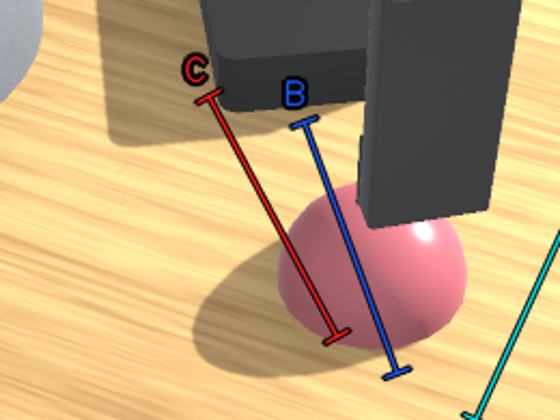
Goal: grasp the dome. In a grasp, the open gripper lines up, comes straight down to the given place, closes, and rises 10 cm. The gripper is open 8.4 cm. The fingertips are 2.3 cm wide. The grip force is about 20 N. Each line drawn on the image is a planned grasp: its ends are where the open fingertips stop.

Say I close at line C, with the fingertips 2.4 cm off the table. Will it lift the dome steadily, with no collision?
No
